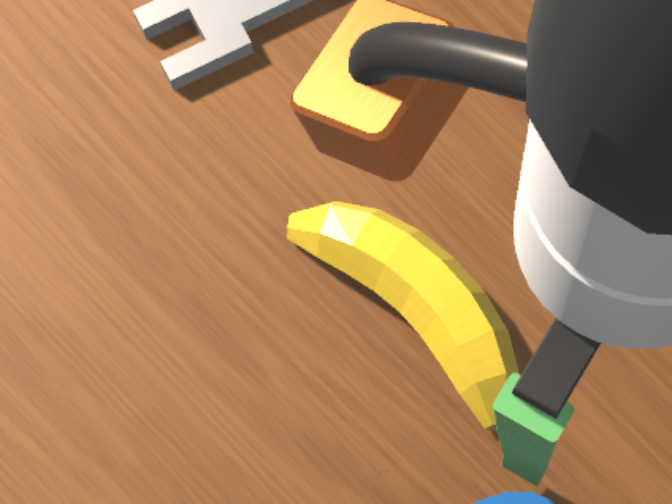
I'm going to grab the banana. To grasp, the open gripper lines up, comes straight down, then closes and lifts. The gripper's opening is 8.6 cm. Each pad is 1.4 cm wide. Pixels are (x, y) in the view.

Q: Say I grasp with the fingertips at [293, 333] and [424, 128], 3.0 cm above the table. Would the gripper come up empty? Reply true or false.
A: true
